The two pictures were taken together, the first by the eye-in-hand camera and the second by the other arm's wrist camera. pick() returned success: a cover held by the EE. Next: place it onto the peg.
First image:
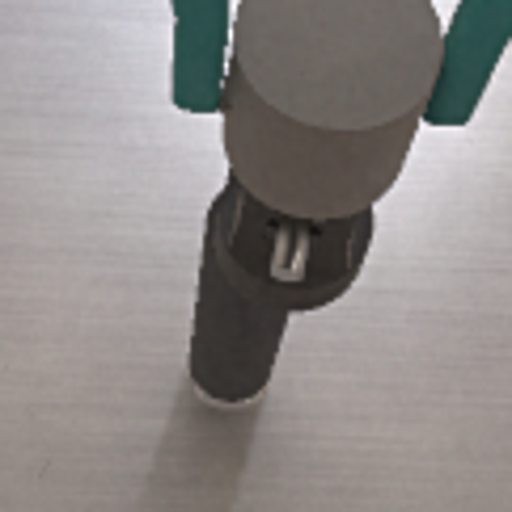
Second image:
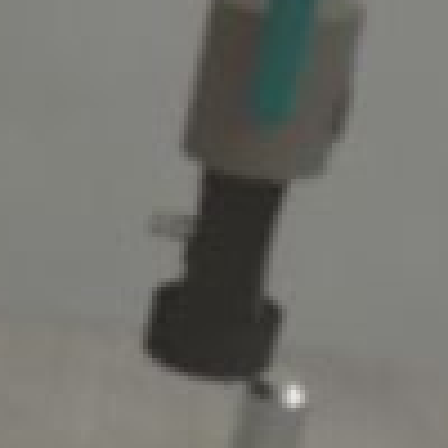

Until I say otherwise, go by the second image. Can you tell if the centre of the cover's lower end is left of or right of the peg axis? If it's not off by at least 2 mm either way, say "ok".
left
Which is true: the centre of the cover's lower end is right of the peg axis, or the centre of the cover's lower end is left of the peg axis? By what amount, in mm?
left, 13.0 mm
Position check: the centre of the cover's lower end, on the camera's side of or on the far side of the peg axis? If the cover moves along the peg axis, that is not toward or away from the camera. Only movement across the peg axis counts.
camera's side
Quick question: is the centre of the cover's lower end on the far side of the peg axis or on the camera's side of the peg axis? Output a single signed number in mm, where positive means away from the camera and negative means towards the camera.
-4.0
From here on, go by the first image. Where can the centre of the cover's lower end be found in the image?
[289, 243]
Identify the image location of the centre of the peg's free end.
[272, 167]
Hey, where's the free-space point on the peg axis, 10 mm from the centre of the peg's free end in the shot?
[279, 135]
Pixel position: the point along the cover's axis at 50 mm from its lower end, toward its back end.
[333, 59]
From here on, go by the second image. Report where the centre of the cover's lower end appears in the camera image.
[206, 355]
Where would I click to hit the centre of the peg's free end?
[281, 378]
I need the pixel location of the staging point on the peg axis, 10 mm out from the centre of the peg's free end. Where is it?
[296, 321]
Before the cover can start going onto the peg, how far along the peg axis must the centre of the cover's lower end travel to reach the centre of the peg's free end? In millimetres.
3.2 mm
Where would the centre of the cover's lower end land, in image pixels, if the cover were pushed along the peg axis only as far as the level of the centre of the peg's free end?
[202, 372]
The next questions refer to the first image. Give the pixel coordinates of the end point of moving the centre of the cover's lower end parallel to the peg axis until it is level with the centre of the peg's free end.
[287, 251]
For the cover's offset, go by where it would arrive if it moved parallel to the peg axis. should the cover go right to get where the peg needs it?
no
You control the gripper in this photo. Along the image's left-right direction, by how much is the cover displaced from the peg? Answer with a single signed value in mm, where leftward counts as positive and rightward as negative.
-4.9 mm
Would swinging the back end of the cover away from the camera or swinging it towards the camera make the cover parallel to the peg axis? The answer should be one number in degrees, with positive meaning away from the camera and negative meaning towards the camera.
0
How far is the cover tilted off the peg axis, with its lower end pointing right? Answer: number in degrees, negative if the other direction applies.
1
